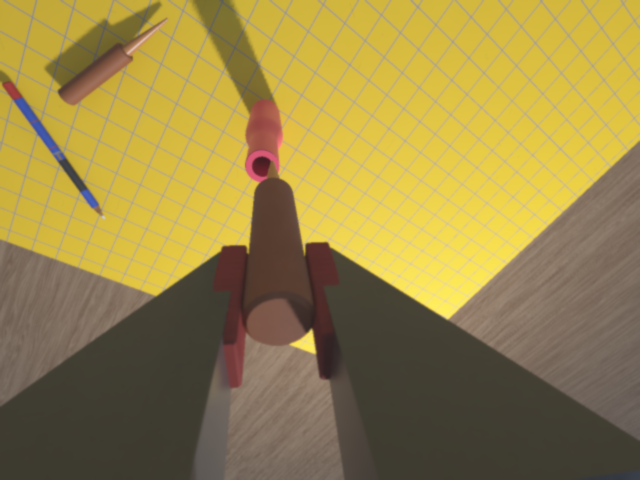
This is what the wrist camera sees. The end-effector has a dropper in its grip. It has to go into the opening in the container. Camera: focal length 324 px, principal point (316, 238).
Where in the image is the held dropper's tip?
(272, 162)
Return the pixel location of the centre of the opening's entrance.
(262, 166)
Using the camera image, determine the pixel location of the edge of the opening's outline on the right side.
(273, 167)
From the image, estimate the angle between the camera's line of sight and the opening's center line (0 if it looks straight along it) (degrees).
18.0°
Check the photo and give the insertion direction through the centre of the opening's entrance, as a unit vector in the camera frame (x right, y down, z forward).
[-0.12, -0.51, 0.85]
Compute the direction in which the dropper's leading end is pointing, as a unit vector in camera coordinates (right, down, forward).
[-0.13, -0.50, 0.86]
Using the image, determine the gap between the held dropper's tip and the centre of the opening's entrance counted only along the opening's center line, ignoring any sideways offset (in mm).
12 mm
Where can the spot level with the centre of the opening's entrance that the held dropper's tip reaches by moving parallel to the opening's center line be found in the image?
(272, 155)
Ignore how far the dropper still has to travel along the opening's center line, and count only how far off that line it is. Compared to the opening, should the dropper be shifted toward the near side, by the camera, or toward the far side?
Toward the far side, 6 mm.
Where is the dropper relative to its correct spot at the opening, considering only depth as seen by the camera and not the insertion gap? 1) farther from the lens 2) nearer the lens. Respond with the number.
2
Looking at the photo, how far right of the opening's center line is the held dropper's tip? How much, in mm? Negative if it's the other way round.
5
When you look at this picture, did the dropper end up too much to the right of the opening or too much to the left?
right
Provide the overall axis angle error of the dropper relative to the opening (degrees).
0.6°
